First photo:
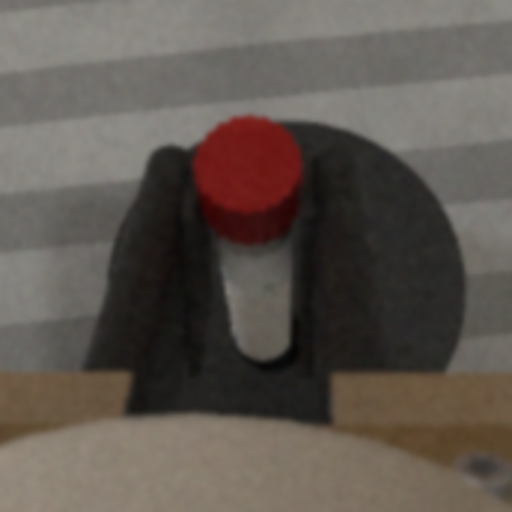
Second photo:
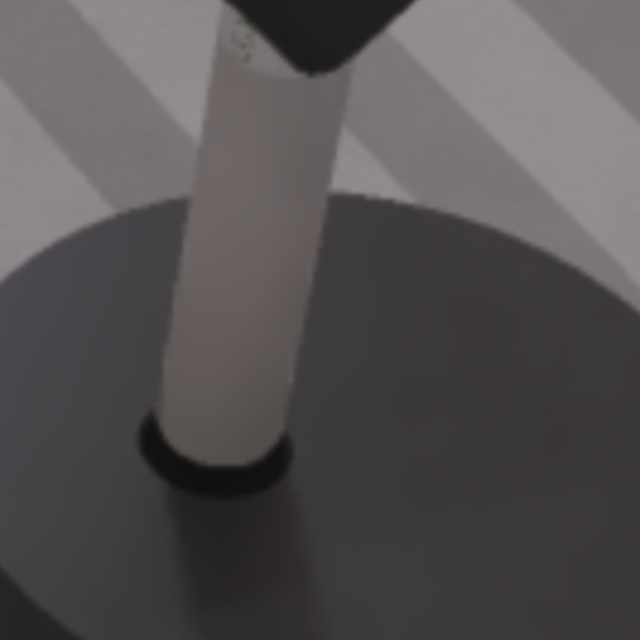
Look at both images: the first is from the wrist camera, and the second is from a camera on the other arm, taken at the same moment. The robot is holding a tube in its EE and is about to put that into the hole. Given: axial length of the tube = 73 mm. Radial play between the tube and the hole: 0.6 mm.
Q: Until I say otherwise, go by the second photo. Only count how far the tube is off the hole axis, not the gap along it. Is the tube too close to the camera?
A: No.
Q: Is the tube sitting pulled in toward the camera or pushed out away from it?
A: Pushed out away from the camera, 1.9 mm.
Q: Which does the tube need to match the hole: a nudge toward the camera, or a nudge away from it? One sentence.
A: It needs a nudge toward the camera.
